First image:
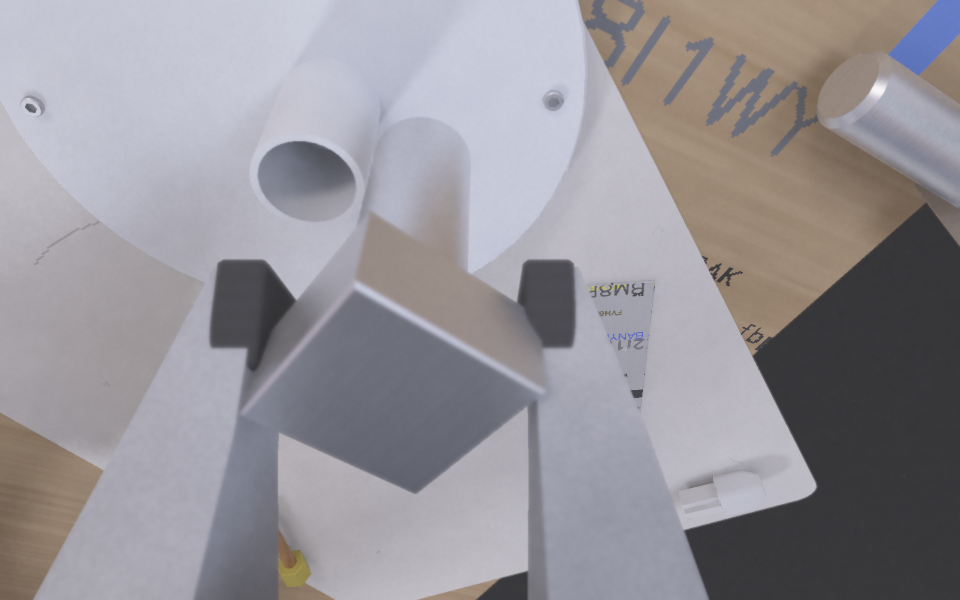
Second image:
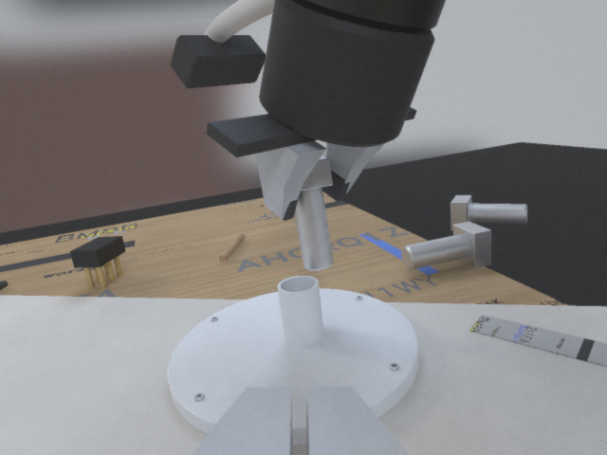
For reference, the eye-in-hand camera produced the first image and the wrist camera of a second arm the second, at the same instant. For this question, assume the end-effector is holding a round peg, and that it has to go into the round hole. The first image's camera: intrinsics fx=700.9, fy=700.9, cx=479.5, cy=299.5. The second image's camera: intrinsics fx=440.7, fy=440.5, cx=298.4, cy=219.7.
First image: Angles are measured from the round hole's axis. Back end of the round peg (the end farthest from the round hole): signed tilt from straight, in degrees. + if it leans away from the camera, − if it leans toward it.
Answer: -4°

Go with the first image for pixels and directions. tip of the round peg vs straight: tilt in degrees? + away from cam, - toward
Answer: +4°

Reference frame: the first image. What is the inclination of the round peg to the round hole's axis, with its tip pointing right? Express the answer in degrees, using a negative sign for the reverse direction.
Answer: +1

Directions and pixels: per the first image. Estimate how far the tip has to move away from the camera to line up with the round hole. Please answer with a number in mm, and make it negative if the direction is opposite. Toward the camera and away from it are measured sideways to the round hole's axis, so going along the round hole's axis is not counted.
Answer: +12.8

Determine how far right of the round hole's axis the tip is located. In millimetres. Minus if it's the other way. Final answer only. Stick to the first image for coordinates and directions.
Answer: +20.9

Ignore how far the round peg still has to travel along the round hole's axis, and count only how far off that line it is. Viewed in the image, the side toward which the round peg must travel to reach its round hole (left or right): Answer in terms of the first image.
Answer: Left
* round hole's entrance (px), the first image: (307, 183)
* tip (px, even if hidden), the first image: (423, 157)
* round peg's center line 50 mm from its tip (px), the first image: (399, 333)
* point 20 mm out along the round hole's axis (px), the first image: (287, 247)
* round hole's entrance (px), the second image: (298, 284)
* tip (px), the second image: (319, 266)
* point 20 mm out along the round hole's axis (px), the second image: (293, 249)
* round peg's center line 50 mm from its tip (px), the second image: (305, 183)
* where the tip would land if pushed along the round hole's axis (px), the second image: (319, 267)
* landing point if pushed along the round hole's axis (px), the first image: (423, 155)
